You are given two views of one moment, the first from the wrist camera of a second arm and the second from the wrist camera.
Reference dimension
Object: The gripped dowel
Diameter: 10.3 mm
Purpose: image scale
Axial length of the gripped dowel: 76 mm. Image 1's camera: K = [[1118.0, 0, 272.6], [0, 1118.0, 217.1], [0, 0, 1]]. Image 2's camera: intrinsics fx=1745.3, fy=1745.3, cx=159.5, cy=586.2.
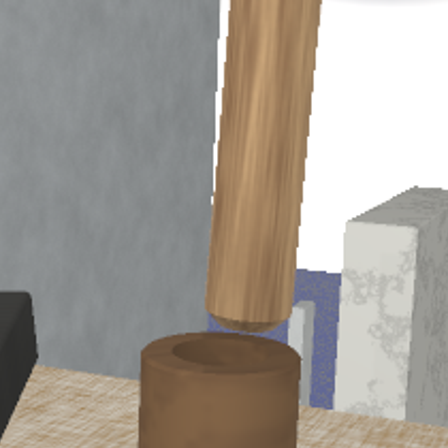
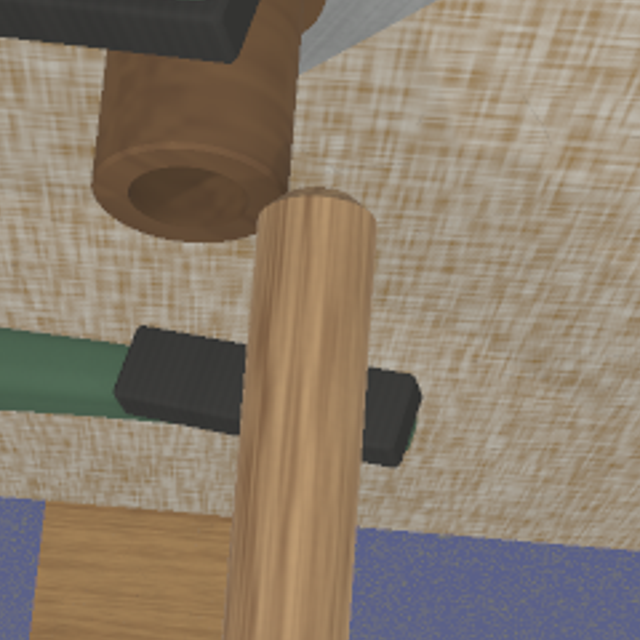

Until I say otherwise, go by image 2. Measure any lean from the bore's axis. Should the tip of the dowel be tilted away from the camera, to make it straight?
Yes
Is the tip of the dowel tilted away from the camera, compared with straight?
No
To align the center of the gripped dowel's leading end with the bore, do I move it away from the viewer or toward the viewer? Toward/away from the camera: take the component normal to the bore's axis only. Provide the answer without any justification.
Away
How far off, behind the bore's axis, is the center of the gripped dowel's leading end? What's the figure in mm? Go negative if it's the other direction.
-1.2
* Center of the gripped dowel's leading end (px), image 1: [246, 324]
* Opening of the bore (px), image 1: [221, 351]
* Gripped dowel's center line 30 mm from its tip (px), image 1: [269, 67]
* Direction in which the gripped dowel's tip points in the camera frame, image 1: [-0.09, 0.98, 0.17]
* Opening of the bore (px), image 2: [188, 198]
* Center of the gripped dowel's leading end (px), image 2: [319, 205]
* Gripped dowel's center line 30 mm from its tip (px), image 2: [292, 539]
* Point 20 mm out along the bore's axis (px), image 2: [167, 411]
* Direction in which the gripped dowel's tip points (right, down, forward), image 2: [0.09, -0.97, 0.24]
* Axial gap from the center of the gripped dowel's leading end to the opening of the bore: 0.3 mm
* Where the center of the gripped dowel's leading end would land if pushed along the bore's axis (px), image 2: [319, 201]
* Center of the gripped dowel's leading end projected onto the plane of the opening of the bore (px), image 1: [246, 327]
